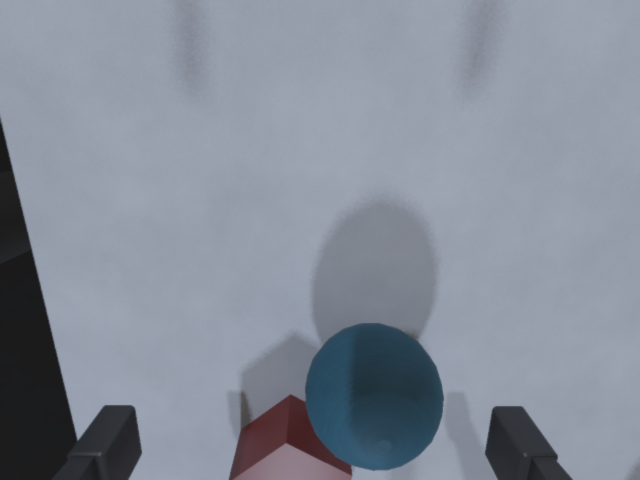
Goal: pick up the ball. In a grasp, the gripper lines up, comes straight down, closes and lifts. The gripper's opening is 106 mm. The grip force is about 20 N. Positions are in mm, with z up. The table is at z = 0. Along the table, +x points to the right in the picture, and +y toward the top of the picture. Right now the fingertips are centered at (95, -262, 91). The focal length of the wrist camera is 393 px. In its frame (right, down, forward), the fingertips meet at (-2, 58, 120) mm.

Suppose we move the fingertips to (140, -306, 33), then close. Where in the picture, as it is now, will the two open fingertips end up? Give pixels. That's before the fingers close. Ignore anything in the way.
(299, 412) and (519, 412)

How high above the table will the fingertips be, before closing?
33 mm

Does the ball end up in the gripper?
Yes

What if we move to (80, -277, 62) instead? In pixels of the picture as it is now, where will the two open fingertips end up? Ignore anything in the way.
(137, 405) and (412, 405)

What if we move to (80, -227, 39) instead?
(145, 263) and (406, 264)
